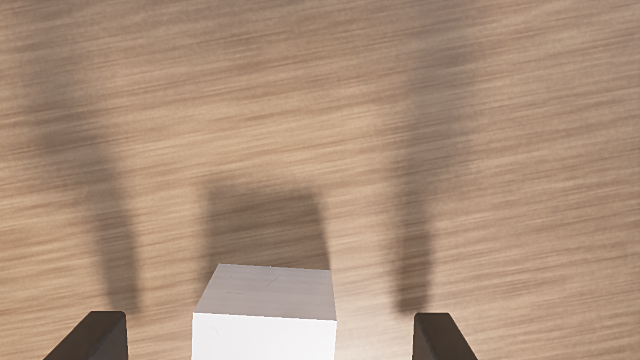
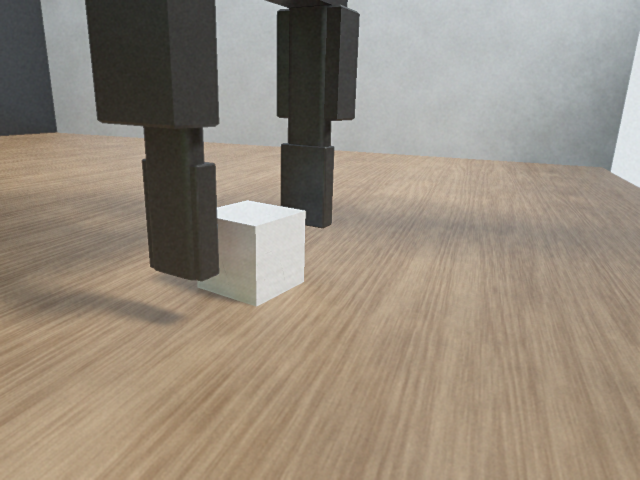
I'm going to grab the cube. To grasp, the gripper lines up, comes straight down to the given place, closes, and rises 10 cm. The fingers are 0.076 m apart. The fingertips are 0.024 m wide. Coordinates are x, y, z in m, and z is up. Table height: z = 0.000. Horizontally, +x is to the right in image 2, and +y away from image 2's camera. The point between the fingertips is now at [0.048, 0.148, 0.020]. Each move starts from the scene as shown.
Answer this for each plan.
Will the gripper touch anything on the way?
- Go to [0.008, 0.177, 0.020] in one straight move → No
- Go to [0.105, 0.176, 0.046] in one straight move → Yes
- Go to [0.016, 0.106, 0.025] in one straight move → Yes
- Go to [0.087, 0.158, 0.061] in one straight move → No
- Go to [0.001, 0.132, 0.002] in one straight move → Yes
